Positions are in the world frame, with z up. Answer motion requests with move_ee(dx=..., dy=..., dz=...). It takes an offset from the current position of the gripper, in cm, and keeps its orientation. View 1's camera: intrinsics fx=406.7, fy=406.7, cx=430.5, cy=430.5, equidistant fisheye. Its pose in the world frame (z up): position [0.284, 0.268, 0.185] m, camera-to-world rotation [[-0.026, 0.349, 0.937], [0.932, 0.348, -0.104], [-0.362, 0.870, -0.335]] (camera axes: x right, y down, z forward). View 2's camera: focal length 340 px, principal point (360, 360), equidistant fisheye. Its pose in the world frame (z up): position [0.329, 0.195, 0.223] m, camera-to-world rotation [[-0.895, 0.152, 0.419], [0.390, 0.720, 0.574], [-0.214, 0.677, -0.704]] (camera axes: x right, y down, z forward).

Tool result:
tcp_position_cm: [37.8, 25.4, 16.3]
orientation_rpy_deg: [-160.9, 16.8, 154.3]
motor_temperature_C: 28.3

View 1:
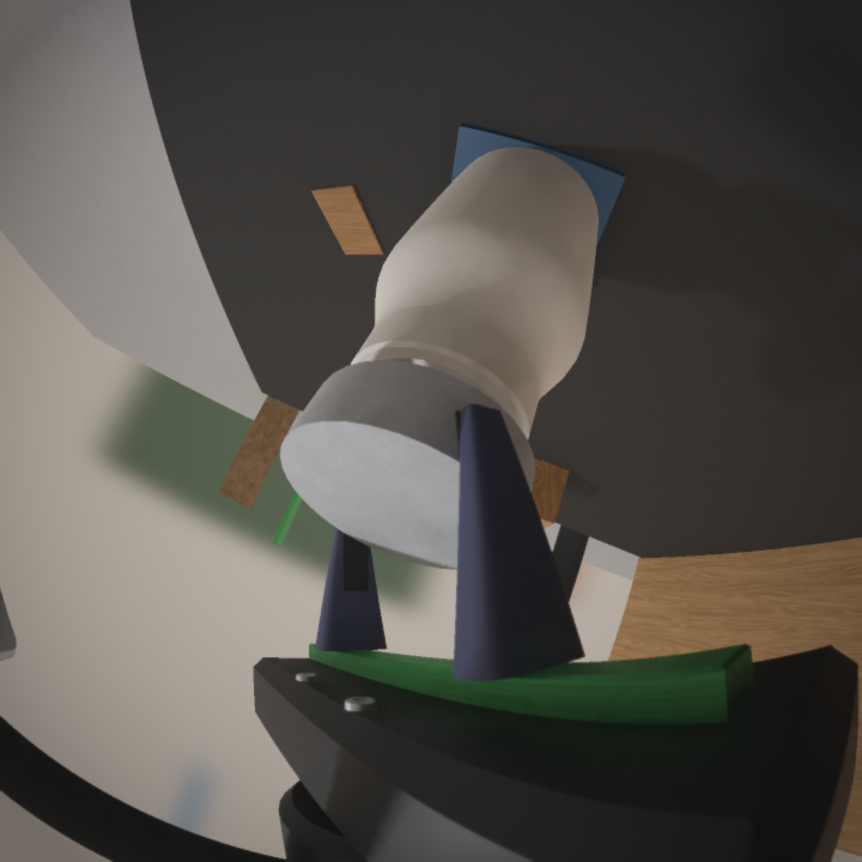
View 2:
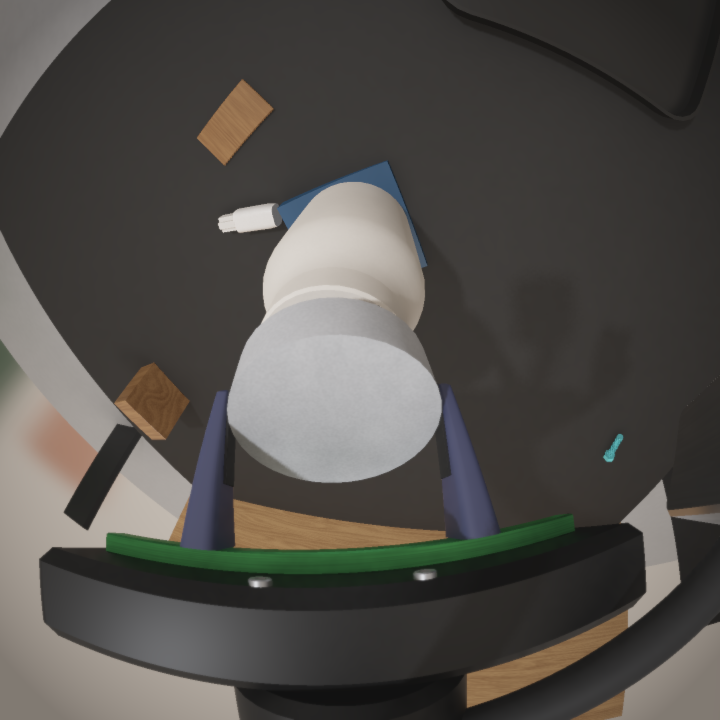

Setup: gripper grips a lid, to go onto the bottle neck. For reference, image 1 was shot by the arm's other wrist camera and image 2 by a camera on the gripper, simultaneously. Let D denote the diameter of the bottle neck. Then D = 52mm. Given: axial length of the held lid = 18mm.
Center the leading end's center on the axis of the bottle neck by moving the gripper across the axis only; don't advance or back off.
move_ee(dx=0.1, dy=-0.1, dz=0.0)
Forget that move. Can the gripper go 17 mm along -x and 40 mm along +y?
move_ee(dx=-1.7, dy=4.0, dz=0.0)
